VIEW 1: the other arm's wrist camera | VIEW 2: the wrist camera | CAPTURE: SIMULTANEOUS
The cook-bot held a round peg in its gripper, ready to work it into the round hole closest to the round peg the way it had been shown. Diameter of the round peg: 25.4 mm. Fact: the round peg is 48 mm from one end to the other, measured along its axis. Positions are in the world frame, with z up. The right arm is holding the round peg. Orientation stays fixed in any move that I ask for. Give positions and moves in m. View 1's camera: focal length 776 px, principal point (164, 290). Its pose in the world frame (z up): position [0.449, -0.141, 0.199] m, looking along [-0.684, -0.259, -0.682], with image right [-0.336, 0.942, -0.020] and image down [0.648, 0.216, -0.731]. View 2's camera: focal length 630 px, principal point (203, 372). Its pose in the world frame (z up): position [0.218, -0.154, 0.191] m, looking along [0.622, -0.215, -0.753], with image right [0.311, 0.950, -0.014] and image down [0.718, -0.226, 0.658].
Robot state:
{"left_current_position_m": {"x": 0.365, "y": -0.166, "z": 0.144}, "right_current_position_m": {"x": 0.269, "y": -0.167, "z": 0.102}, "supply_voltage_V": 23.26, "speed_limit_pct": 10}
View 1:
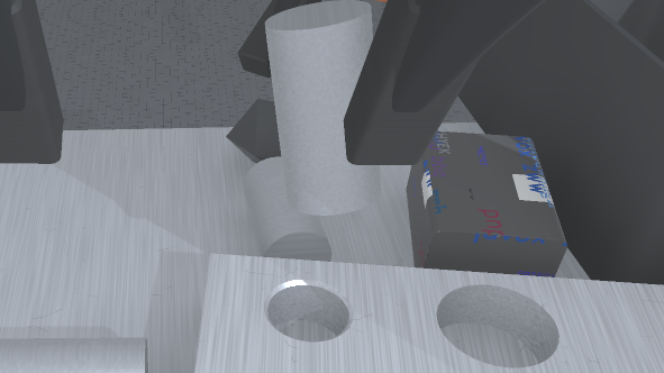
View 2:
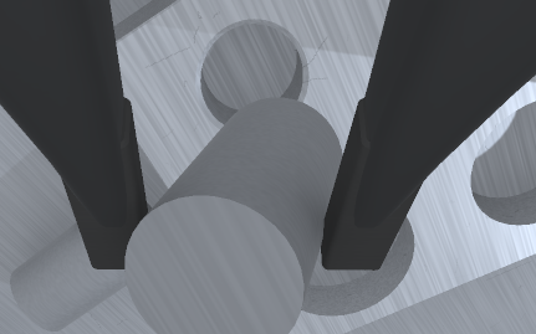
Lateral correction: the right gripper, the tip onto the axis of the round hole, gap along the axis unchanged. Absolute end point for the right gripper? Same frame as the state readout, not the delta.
{"x": 0.267, "y": -0.169, "z": 0.102}
